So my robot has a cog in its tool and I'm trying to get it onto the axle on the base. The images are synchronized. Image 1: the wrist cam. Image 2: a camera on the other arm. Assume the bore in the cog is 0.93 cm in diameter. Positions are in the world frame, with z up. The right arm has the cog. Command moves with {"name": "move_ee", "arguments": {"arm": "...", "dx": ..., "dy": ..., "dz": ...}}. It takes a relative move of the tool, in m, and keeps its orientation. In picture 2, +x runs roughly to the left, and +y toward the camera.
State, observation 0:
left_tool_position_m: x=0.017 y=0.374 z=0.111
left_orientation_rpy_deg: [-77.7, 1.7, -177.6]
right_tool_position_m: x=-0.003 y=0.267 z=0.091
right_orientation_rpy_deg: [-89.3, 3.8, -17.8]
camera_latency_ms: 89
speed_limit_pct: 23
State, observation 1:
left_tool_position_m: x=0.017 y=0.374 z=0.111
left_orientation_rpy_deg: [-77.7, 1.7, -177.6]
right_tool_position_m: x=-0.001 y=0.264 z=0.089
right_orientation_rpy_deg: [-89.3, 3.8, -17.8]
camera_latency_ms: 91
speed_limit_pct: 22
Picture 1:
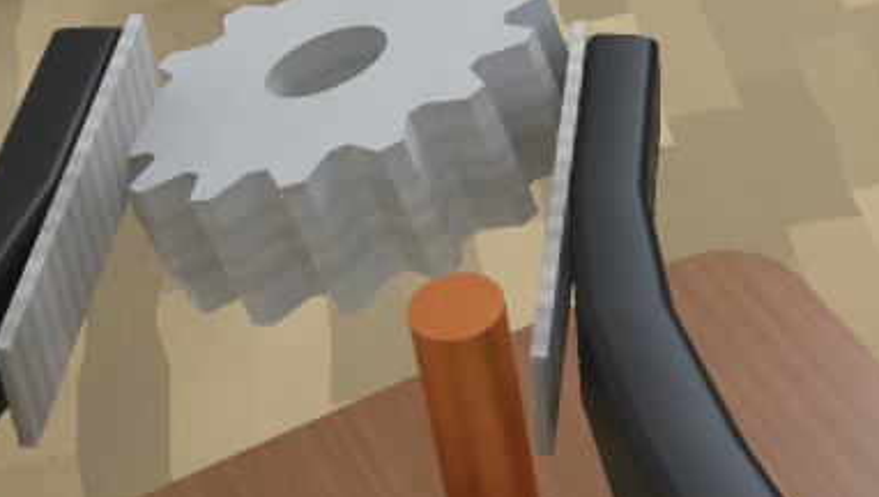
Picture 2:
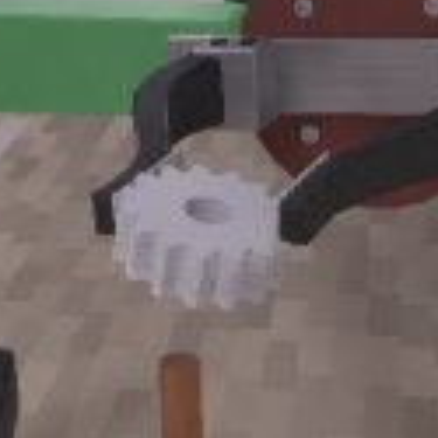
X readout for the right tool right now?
-0.001 m

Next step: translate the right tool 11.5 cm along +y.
{"name": "move_ee", "arguments": {"arm": "right", "dx": 0.000, "dy": 0.115, "dz": 0.000}}
